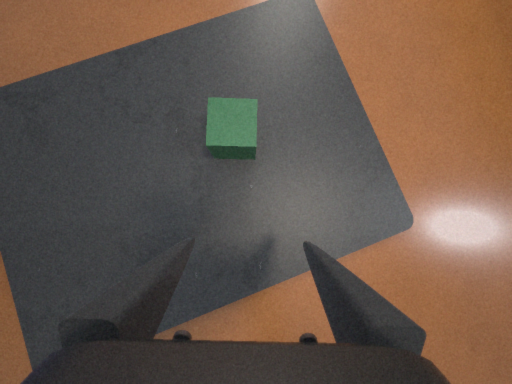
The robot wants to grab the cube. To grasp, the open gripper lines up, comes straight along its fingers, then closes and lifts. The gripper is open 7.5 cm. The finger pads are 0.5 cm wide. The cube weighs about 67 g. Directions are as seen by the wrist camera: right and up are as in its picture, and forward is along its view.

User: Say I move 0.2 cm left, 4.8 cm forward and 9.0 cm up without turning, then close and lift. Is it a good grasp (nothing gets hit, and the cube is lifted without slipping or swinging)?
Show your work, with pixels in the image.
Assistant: Open fingertips: [207, 130] and [288, 133]
Their height above the table: 2.6 cm
Way in: clear.
The fingers overlap it by 1.8 cm from their tips.
Width at the pads: 4.1 cm
Once gripped, the pads press on it head-on.
Weight: about 67 g
Center of mass: [233, 131]
The pads can hold that.
Answer: Yes

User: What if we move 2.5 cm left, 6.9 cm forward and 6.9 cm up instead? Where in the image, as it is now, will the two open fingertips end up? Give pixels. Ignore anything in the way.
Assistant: [189, 157] and [263, 160]

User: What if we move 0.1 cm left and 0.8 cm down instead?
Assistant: [193, 251] and [301, 255]

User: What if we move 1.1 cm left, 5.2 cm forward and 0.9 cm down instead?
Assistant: [199, 237] and [279, 239]

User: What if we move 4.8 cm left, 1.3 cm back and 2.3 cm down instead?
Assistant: [112, 282] and [232, 285]

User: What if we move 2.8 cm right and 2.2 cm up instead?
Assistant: [235, 209] and [342, 213]

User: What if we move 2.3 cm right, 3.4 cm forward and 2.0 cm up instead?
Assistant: [233, 207] and [320, 210]

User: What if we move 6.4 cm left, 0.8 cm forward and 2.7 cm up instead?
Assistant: [110, 201] and [214, 205]

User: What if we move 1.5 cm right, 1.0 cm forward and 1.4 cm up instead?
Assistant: [219, 218] and [320, 222]
